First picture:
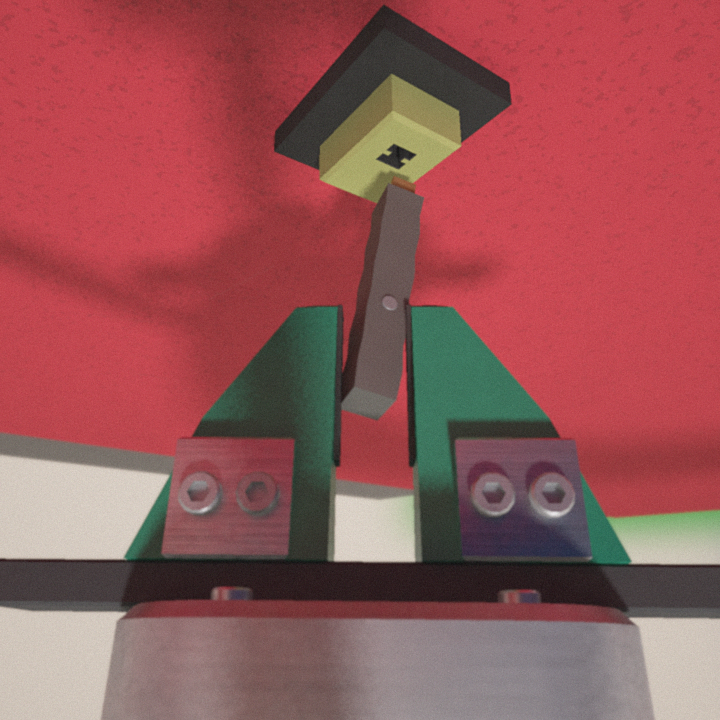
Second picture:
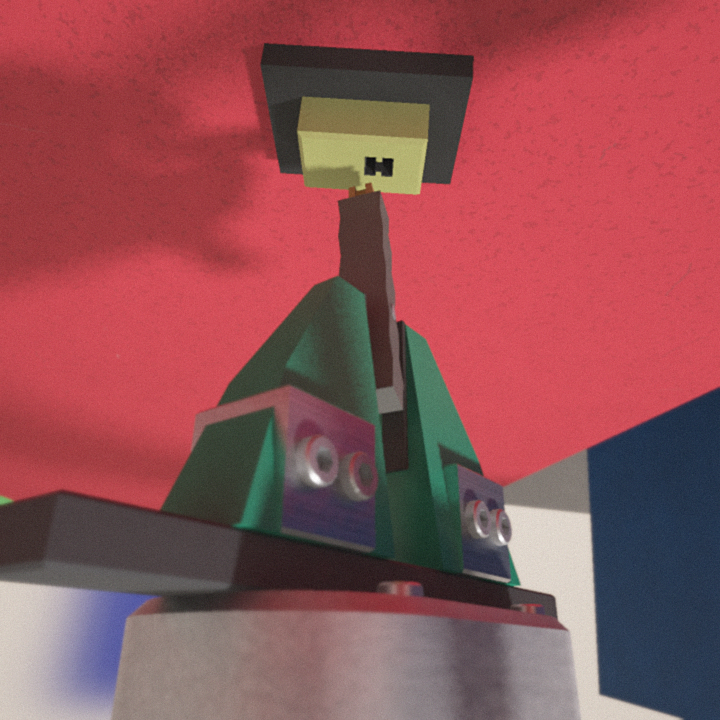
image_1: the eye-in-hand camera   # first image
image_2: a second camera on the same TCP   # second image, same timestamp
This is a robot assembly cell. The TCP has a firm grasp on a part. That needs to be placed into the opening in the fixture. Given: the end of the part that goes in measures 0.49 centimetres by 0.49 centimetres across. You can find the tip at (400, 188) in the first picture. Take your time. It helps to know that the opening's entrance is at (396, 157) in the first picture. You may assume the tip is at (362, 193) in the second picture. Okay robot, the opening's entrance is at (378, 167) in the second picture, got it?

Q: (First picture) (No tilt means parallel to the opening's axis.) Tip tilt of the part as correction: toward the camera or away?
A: As correction, the tip should be tilted 14.5° toward the camera.
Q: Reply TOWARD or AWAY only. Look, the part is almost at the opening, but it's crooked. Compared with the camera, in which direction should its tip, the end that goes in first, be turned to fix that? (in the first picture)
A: TOWARD
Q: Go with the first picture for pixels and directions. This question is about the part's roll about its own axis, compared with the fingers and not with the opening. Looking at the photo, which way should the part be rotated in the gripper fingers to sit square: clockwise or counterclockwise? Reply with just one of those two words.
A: counterclockwise
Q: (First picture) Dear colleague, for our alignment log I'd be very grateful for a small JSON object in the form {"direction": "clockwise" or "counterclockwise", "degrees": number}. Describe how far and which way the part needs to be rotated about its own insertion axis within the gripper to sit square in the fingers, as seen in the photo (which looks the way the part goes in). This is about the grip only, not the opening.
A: {"direction": "counterclockwise", "degrees": 21.7}
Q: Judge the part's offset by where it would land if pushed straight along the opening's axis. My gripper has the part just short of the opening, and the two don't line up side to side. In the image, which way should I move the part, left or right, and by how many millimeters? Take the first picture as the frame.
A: Left, 0.6 mm
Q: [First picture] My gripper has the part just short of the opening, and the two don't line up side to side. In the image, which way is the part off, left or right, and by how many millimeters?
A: Right, 0.6 mm
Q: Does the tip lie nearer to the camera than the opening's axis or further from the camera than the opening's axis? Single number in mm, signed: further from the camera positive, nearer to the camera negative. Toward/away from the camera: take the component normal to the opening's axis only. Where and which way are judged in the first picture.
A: 4.2
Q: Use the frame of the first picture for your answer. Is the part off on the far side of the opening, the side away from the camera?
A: Yes
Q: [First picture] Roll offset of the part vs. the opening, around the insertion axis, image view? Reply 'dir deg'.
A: ccw 15.8
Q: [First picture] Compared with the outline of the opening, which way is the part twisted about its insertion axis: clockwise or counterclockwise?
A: It's twisted counterclockwise.
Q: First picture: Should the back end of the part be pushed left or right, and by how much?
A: Right, 7.3°
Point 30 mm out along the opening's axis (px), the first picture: (400, 292)
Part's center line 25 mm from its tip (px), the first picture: (385, 280)
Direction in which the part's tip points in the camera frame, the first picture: [0.15, -0.82, 0.55]
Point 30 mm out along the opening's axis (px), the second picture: (367, 297)
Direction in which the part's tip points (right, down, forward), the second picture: [-0.03, -0.80, 0.59]
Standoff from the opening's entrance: 4.4 mm
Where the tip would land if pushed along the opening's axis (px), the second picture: (364, 176)
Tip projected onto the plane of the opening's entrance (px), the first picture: (399, 169)
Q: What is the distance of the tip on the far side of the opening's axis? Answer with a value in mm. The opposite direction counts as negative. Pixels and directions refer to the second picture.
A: 3.3
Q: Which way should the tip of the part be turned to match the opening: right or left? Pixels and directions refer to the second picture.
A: Right
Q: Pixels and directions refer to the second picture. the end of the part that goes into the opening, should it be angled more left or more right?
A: right
